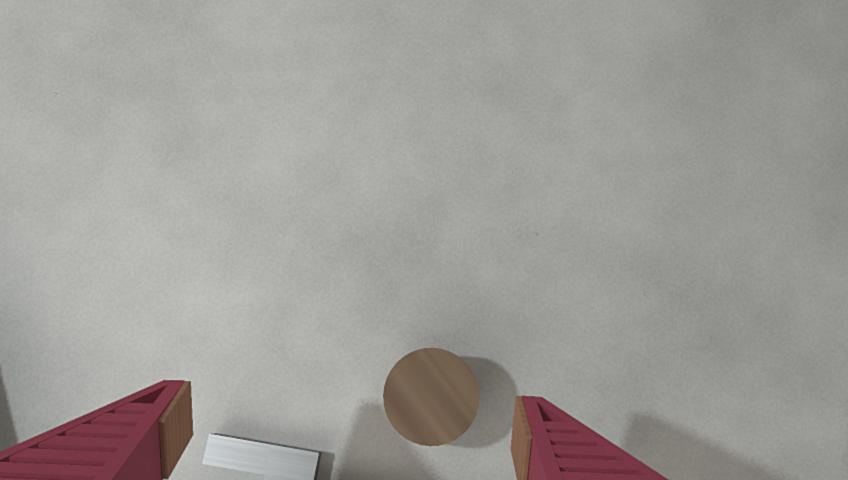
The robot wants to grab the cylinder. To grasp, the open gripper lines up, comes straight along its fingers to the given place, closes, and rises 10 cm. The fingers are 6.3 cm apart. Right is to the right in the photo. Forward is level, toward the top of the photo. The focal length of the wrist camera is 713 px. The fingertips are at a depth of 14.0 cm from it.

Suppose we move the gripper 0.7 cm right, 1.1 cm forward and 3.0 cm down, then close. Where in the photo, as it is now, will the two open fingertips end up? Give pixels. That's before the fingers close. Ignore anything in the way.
(261, 362) and (522, 374)

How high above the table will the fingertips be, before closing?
3.5 cm

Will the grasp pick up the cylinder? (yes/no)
no
